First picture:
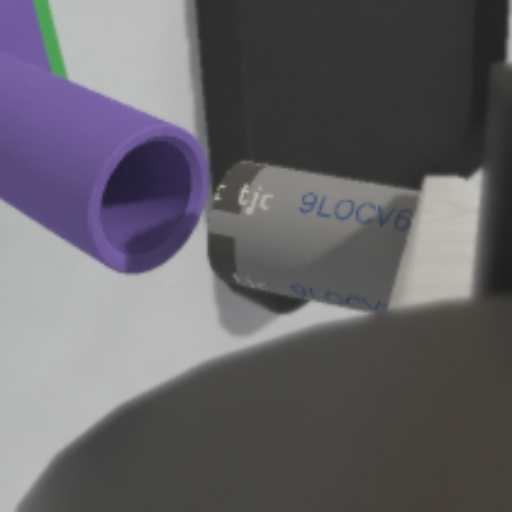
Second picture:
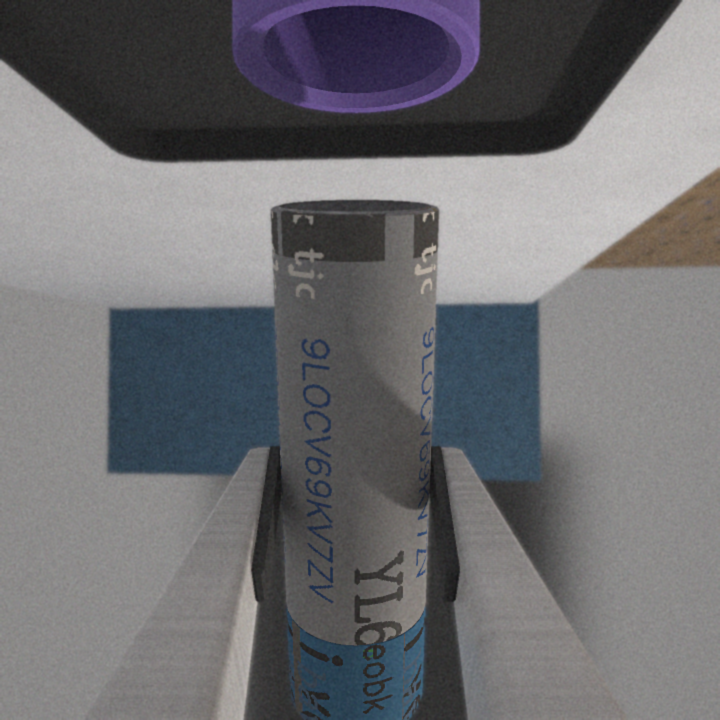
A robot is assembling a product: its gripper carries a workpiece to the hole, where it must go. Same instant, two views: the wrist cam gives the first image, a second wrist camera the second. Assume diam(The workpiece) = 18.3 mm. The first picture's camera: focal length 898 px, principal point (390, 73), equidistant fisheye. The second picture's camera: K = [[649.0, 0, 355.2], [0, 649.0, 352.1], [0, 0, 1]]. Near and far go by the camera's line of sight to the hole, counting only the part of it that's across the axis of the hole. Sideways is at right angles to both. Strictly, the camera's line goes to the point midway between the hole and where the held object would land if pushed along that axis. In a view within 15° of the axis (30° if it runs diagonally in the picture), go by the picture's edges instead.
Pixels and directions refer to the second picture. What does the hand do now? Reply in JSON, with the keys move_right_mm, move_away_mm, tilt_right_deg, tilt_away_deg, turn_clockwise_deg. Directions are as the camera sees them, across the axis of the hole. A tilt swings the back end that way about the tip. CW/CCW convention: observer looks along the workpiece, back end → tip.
{"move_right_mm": 0.1, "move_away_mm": -4.3, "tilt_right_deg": 0, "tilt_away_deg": -19, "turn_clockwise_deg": 0}
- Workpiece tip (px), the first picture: (232, 220)
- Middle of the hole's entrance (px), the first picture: (152, 201)
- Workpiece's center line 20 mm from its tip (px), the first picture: (359, 245)
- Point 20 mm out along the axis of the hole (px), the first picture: (244, 246)
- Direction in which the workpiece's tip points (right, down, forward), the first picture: [-0.96, -0.13, 0.25]
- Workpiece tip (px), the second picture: (354, 204)
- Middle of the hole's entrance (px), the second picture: (356, 65)
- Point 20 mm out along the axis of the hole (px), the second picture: (356, 258)
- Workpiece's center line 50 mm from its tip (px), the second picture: (356, 593)
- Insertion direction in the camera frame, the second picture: [0.00, -1.00, 0.04]
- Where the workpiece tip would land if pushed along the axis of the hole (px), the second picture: (354, 84)
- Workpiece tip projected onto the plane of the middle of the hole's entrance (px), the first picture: (173, 192)
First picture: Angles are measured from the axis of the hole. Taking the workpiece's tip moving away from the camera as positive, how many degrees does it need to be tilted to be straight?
15°
